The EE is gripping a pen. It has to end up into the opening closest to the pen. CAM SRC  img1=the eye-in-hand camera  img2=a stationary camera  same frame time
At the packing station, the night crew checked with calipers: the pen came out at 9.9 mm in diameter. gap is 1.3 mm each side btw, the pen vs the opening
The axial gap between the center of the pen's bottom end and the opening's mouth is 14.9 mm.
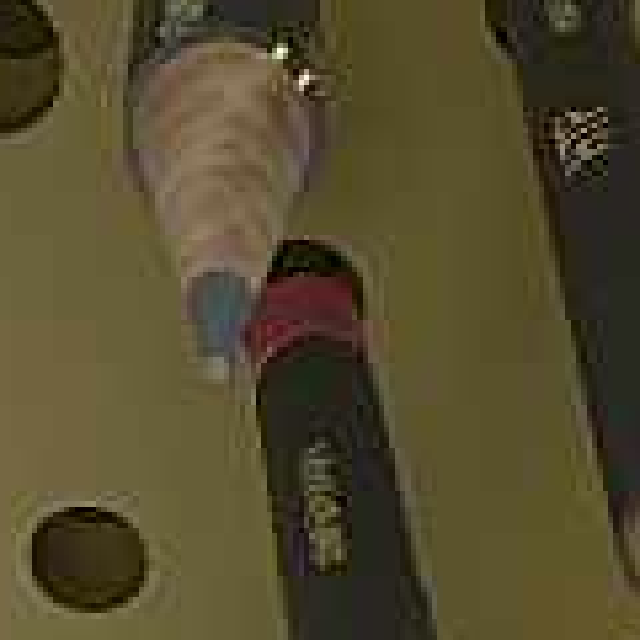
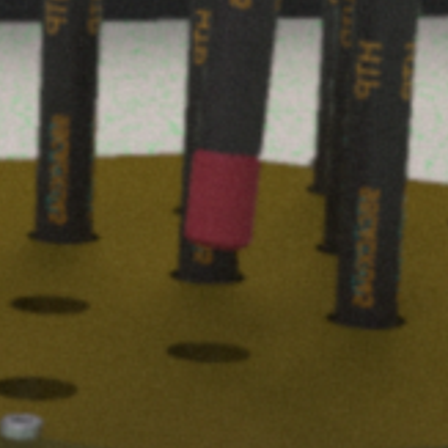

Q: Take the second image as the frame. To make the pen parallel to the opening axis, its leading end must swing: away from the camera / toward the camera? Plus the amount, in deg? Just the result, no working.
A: away, 5°
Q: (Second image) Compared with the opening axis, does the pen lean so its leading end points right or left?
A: left
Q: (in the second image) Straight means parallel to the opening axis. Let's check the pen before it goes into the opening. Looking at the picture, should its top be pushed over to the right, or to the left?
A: Left
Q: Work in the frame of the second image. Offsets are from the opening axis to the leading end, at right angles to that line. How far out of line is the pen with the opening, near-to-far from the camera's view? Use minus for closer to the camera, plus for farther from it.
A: +5 mm
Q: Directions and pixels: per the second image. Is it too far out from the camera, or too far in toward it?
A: Too far out from the camera, 5 mm.
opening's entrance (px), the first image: (299, 306)
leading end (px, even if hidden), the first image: (303, 329)
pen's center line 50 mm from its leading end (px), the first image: (354, 601)
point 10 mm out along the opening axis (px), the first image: (300, 358)
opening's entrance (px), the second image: (208, 352)
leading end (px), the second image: (217, 245)
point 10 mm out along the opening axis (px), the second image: (211, 285)
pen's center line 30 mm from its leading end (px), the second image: (241, 41)
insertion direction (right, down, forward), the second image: [-0.04, 0.97, 0.25]
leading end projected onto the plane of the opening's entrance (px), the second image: (212, 343)
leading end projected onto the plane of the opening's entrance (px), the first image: (300, 252)
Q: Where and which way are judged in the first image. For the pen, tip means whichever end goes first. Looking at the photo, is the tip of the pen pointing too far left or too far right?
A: It's pointing too far left.
